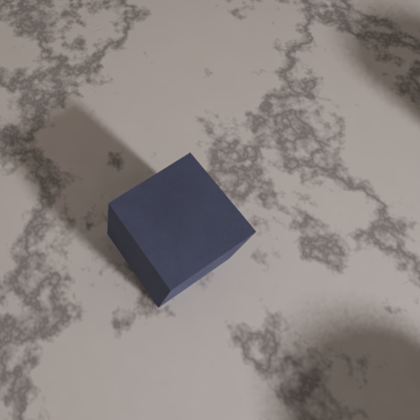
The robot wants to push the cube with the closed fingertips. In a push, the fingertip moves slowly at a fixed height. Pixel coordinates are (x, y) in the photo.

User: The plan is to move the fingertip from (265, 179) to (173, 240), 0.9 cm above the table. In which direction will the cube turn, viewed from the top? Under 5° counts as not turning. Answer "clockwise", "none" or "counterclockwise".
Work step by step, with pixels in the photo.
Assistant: In the photo, it goes mostly left.
The center of mass is at (173, 232). Projected to the push's height, it's at (169, 241).
The push's line passes through the center of mass.
Pushing left, through the center of mass, slides it with almost no turn.
Answer: none
